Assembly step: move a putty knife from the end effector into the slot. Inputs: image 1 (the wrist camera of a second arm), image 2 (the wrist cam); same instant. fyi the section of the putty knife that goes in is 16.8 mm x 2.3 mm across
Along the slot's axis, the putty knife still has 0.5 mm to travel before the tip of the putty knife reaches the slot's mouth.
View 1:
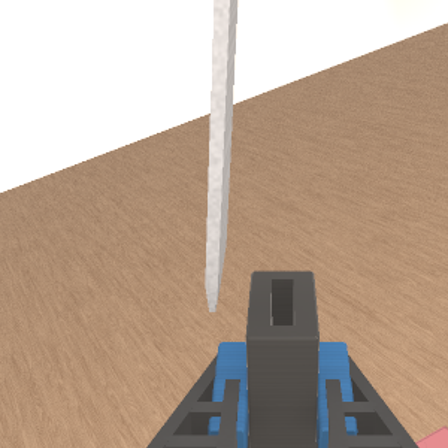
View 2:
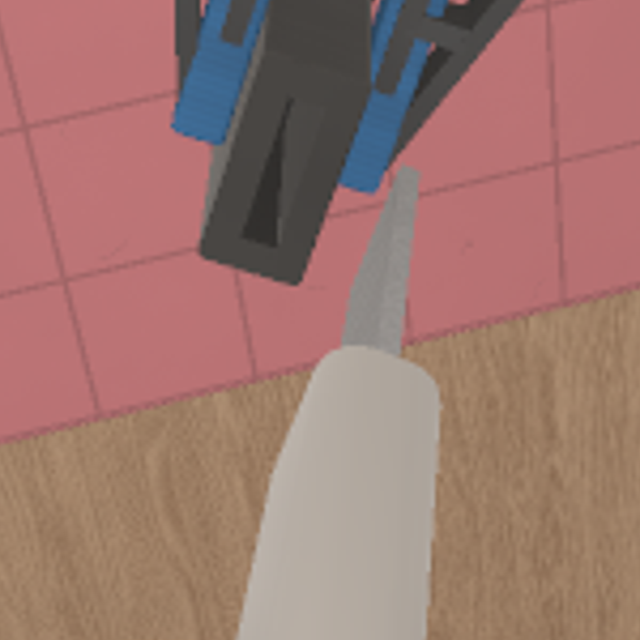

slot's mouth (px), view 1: (282,301)
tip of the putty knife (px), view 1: (214,299)
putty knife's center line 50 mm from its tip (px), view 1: (225,27)
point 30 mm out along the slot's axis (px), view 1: (282,149)
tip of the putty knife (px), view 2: (387,208)
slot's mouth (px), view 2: (282,174)
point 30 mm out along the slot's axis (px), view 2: (273,293)
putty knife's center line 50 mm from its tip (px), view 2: (362,383)
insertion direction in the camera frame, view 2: [0.03, -0.62, 0.78]
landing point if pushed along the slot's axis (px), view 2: (387,206)
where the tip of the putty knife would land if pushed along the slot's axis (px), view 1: (215,301)
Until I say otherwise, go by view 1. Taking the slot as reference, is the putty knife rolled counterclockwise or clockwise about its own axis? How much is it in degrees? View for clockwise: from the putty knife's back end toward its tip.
clockwise, 1°
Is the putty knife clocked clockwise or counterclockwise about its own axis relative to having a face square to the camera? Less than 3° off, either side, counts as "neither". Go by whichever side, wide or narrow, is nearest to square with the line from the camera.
clockwise
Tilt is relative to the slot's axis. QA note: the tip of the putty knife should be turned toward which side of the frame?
Right
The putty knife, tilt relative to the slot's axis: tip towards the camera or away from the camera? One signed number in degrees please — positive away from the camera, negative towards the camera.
5
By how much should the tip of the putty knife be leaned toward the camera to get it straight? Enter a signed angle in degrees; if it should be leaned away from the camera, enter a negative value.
5°
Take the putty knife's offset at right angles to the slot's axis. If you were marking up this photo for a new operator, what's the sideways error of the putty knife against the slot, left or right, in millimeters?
Left, 13 mm
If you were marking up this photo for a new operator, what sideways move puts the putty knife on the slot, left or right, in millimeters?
Right, 13 mm
